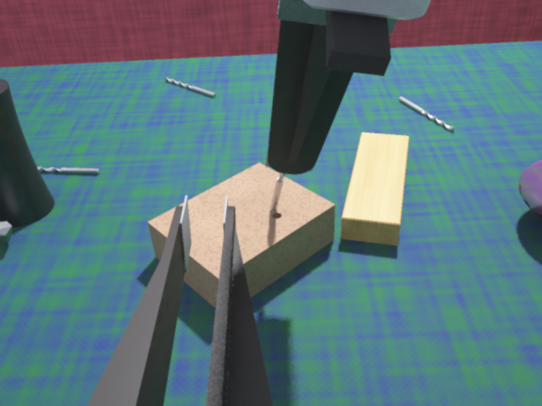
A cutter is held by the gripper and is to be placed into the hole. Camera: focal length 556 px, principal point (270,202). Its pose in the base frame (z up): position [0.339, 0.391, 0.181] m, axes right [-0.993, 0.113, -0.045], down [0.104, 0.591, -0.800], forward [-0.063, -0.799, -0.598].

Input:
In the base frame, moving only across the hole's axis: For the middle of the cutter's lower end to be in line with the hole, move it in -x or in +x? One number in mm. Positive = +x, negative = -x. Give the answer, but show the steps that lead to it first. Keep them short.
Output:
Move right ≈ 1.3 mm, along [-1.00, 0.09, 0.00]
Move away from the camera ≈ -5.3 mm, along [-0.09, -1.00, 0.00]
x: 1.3 × -1.0 + -5.3 × -0.09 = -0.8 mm
Answer: -0.8

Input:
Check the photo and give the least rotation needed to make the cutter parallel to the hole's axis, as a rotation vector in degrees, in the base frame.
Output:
[22, 7, 0]

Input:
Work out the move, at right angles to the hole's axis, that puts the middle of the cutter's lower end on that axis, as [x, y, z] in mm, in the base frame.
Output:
[-0.9, 5.4, 0.0]

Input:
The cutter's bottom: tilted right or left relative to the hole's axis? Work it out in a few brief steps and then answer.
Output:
Bottom at (273,207)
20 mm back along its center line: (279,184)
If it were straight, that would be at (271,172)
The difference has a component of 6.7 px right
At about 2.25 px/mm, that's 6.7 / 2.25 = 3.0 mm
Its top leans asin(3.0 / 20) = 9° that way, so its bottom points left
Answer: Left

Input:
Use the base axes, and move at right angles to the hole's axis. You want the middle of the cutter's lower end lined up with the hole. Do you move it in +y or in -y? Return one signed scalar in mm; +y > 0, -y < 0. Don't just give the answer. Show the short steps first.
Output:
Move right ≈ 1.3 mm, along [-1.00, 0.09, 0.00]
Move away from the camera ≈ -5.3 mm, along [-0.09, -1.00, 0.00]
y: 1.3 × 0.09 + -5.3 × -1.0 = 5.4 mm
Answer: 5.4

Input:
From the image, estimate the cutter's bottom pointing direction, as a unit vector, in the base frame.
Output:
[0.12, -0.37, -0.92]

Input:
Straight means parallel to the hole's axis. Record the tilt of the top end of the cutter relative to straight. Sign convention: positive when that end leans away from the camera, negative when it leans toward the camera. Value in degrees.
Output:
-22°

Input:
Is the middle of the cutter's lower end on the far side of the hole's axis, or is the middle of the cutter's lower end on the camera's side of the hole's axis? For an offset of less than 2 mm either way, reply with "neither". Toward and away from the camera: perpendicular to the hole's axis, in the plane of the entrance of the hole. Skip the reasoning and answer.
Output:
Far side

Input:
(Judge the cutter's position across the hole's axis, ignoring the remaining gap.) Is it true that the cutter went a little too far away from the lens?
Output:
Yes

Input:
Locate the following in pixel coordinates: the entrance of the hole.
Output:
(277,215)

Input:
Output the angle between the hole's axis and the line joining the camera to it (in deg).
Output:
52

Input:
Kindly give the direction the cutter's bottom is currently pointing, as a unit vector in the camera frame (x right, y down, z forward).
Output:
[-0.12, 0.53, 0.84]

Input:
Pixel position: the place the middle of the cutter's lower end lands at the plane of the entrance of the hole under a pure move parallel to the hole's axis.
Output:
(273,208)

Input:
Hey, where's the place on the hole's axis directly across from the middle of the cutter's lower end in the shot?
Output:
(276,214)
